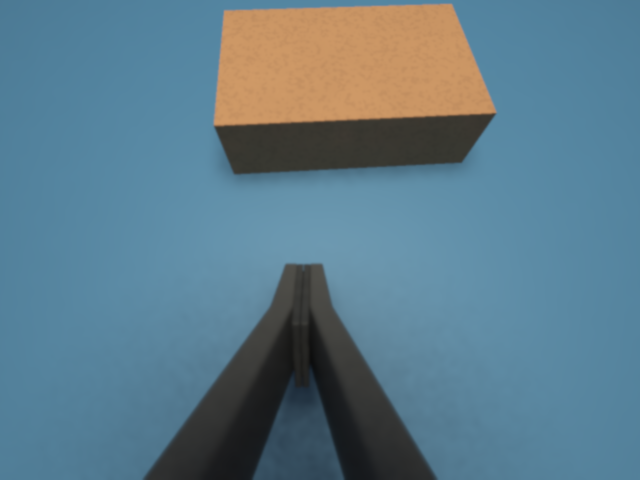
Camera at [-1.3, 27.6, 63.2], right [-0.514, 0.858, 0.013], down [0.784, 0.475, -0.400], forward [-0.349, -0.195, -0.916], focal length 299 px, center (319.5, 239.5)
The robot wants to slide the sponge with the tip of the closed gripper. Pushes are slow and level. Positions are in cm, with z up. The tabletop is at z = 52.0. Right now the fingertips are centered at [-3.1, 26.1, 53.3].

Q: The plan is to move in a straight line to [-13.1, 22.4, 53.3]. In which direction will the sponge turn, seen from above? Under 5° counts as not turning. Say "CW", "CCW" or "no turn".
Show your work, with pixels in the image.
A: The push goes from [304, 292] to [350, 76].
In the image, it goes mostly up.
The center of mass is at [344, 87].
The push's line passes through the center of mass.
Pushing up, through the center of mass, slides it with almost no turn.
Answer: no turn
